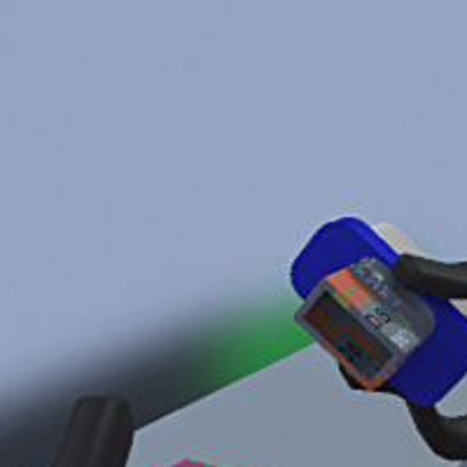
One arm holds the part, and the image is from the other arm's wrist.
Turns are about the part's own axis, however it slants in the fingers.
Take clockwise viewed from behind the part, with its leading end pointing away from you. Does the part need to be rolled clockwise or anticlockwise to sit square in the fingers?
clockwise
